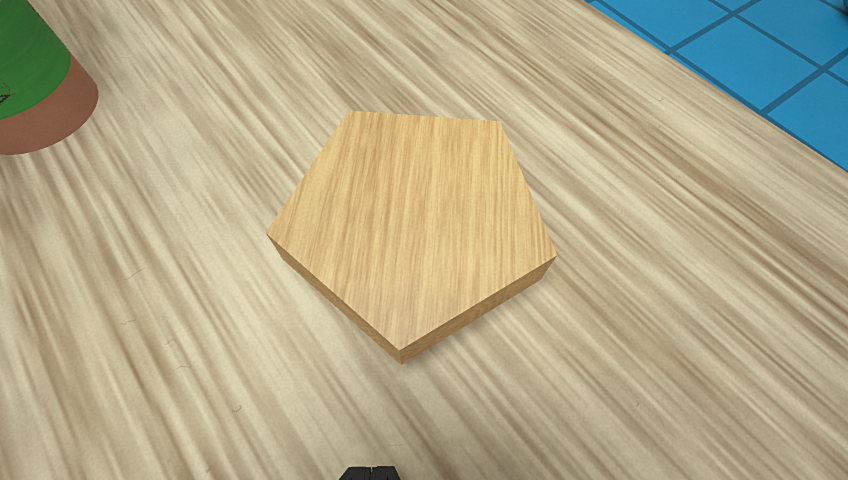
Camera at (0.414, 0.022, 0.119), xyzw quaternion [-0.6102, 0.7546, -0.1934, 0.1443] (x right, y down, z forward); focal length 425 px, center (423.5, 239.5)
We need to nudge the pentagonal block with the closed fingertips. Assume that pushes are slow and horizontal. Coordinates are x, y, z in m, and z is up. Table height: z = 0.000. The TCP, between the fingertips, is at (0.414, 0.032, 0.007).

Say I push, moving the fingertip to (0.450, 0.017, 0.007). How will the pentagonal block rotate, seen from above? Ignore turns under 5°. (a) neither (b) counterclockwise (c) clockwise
a

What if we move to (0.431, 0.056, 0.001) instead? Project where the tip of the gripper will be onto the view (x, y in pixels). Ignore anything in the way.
(271, 420)

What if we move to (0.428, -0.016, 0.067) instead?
(670, 276)

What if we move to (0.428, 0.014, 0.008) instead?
(436, 395)
